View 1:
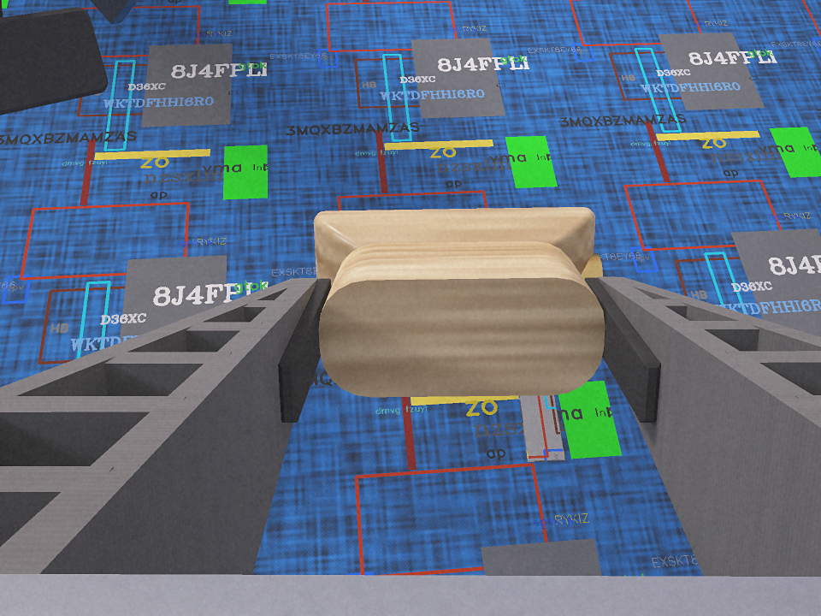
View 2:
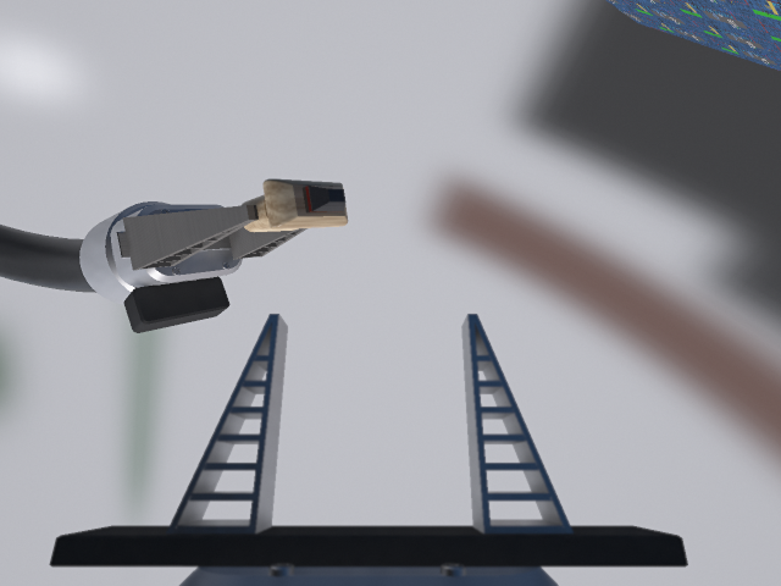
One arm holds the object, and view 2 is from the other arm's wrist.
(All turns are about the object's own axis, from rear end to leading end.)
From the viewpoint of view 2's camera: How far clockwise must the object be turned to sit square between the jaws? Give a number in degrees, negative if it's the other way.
-1

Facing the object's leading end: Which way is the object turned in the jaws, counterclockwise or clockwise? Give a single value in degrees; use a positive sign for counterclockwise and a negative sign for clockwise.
-1
